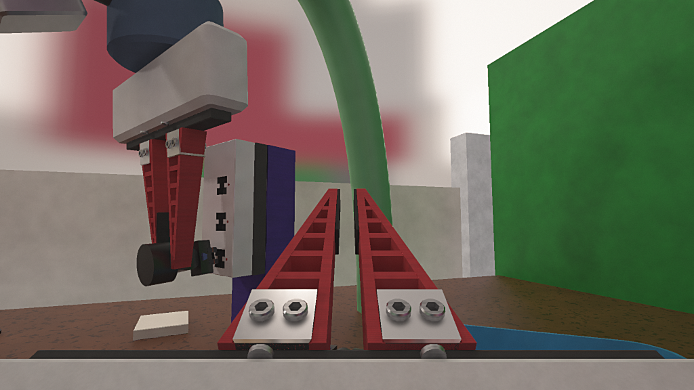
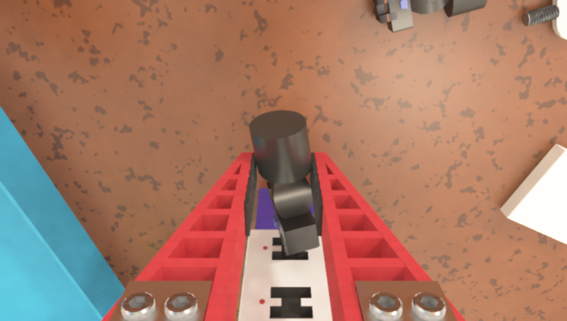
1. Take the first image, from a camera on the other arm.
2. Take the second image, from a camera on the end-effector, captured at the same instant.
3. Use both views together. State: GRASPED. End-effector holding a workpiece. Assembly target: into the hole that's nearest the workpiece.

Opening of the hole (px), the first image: (219, 258)
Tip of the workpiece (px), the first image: (212, 256)
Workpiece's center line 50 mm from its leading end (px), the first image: (148, 264)
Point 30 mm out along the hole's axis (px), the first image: (181, 262)
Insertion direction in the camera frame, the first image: [0.63, 0.06, 0.78]
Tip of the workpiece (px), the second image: (298, 242)
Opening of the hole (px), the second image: (289, 248)
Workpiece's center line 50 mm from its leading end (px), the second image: (278, 128)
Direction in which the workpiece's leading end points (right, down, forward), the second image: [0.16, 0.88, 0.44]
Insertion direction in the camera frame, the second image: [0.00, 0.89, 0.46]
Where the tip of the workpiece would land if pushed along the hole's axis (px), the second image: (298, 251)
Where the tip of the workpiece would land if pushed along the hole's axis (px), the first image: (217, 255)

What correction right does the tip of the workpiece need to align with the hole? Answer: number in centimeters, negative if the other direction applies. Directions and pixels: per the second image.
-0.34

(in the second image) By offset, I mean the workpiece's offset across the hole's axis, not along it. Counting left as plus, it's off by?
-3.4 mm

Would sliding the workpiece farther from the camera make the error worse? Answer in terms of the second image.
No

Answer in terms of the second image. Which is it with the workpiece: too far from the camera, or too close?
Too close to the camera, 1.6 mm.

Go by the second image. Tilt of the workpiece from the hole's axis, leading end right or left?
Right

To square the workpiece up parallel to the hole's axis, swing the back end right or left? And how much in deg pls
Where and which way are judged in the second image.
Right, 9°

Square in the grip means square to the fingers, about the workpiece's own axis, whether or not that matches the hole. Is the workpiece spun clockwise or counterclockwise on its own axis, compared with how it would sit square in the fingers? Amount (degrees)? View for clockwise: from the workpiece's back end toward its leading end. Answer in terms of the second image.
Counterclockwise, 12°

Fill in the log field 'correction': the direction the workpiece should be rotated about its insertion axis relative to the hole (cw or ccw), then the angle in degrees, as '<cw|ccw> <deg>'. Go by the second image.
cw 12
